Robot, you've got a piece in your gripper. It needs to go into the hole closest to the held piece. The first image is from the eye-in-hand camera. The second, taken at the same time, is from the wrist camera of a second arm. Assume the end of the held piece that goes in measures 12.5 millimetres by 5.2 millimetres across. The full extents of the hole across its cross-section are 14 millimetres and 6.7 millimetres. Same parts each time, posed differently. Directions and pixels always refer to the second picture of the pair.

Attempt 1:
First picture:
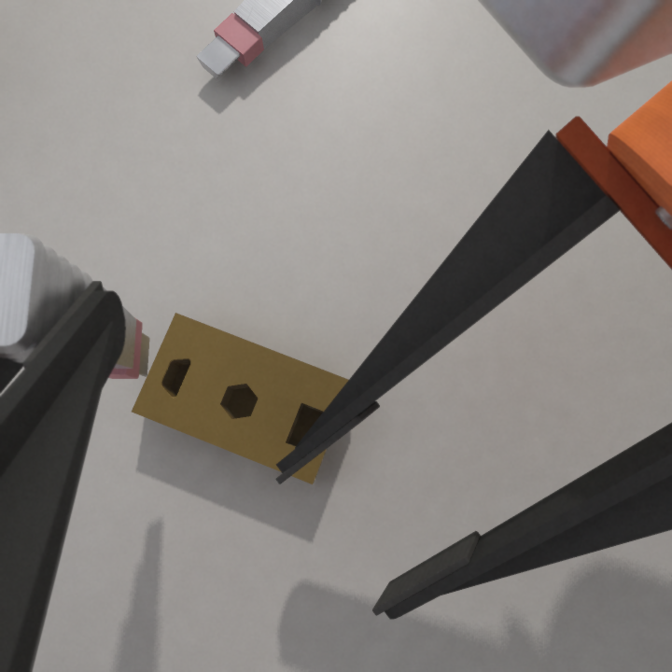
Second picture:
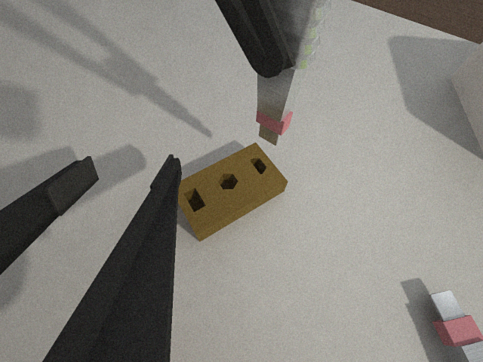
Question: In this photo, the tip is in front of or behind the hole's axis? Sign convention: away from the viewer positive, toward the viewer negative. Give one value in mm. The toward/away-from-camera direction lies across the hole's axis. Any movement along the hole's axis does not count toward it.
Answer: 2
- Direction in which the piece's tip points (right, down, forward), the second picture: [-0.01, 0.49, 0.87]

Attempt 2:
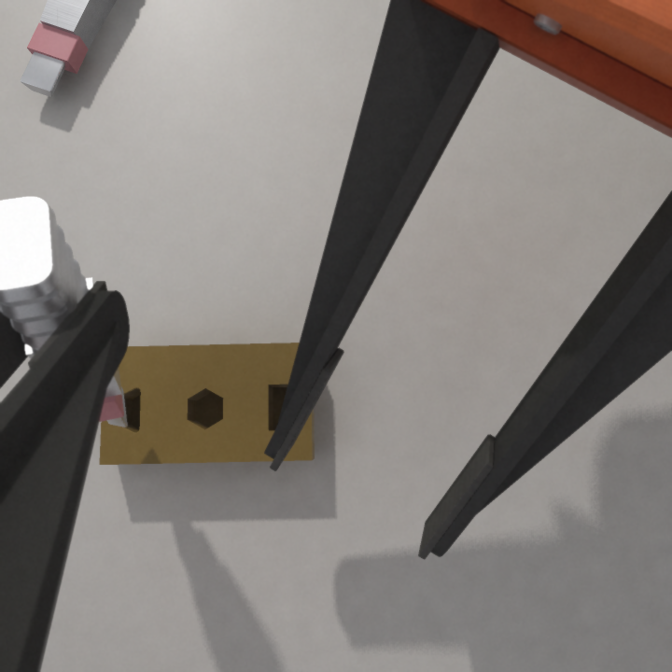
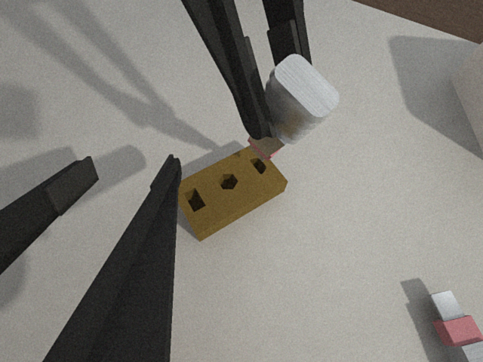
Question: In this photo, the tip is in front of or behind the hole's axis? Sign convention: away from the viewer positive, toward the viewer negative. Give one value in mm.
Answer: -1
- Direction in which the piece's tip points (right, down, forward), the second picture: [-0.11, 0.15, 0.98]

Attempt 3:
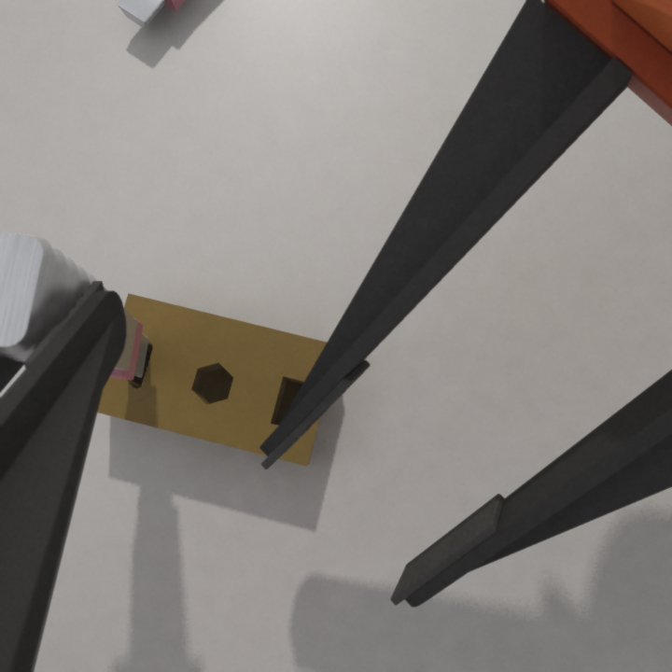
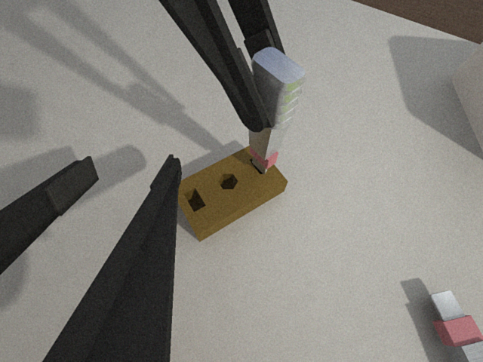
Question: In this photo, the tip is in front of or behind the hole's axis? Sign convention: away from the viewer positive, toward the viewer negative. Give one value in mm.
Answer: -2
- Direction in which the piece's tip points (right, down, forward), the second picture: [0.00, 0.45, 0.89]

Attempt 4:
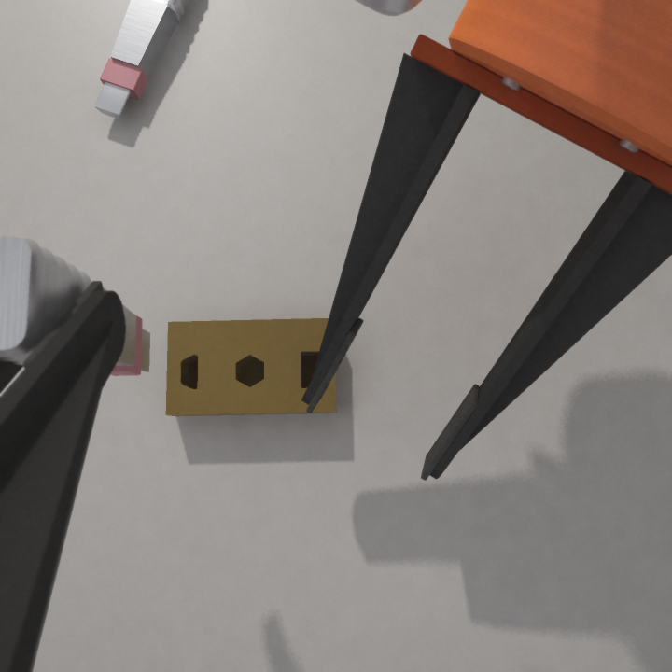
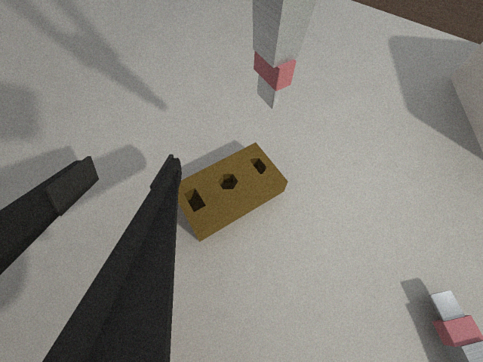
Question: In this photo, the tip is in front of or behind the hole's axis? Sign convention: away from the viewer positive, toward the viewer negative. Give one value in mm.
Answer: 0
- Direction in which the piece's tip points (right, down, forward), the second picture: [-0.01, 0.49, 0.87]

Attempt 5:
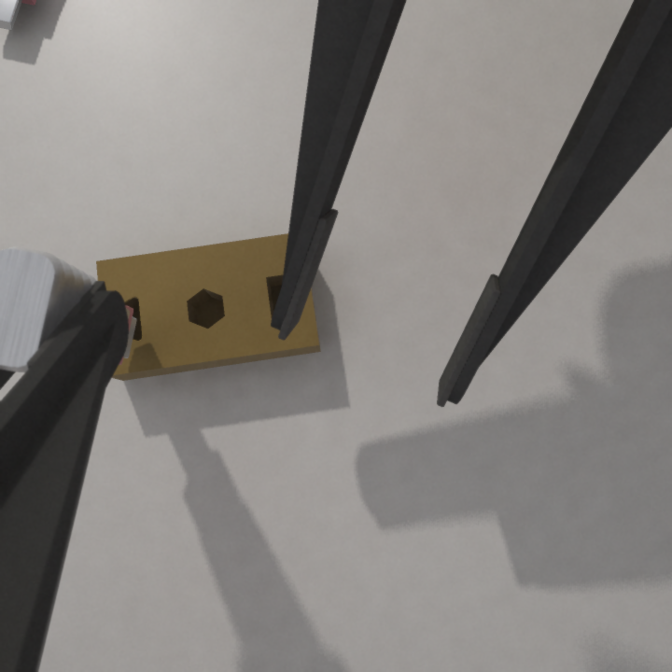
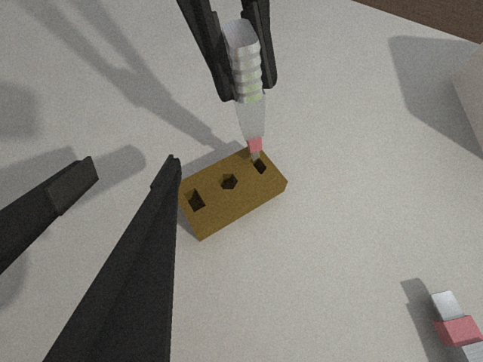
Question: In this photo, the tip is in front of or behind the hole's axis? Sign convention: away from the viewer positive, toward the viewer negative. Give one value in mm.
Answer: 5
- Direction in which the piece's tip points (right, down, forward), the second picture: [0.13, 0.52, 0.84]
